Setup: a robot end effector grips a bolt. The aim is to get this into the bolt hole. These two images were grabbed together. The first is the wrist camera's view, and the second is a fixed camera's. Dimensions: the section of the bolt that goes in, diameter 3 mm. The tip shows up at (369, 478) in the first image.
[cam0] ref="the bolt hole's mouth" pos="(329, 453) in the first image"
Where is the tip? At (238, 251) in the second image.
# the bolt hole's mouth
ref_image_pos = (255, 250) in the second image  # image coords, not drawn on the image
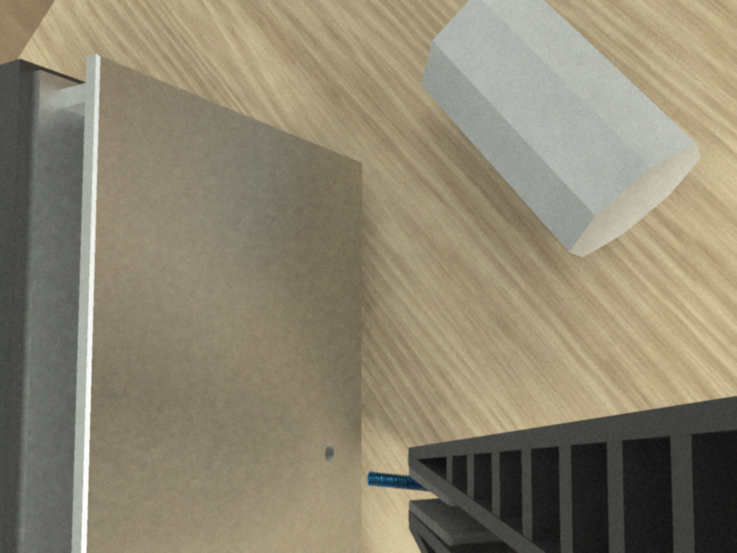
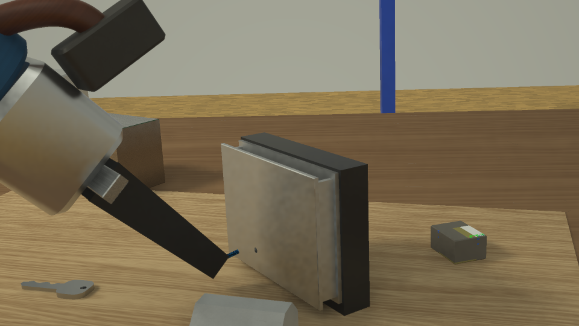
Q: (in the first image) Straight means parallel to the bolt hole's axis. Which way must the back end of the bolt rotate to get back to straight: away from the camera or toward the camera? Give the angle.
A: Toward the camera, 9.7°
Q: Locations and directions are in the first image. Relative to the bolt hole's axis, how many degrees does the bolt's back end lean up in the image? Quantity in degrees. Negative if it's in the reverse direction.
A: +1.6
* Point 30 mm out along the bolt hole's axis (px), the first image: (458, 468)
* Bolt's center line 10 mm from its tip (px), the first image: (415, 483)
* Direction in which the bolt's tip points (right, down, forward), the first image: [-0.94, 0.01, 0.34]
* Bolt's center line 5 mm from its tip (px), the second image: (231, 254)
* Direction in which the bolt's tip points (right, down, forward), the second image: [0.82, -0.34, 0.46]
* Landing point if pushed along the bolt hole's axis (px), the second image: (252, 247)
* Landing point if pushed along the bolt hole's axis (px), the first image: (327, 472)
